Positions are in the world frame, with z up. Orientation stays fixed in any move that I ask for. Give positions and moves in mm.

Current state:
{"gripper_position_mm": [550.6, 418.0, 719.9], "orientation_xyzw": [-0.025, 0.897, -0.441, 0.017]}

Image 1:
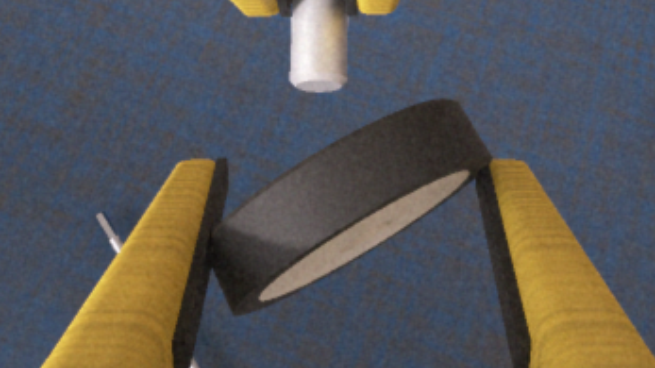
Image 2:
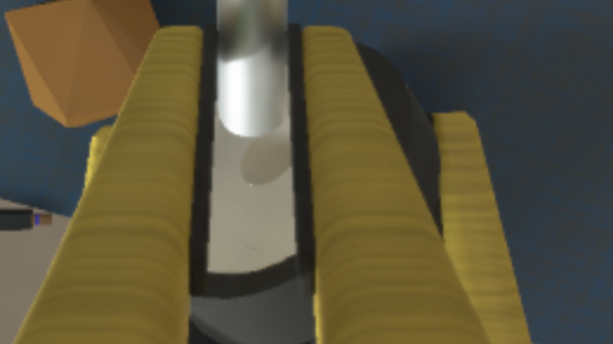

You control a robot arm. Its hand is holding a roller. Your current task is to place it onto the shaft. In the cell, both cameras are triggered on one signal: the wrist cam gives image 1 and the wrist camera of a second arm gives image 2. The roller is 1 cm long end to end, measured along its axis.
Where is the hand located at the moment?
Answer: [550.6, 418.0, 719.9]
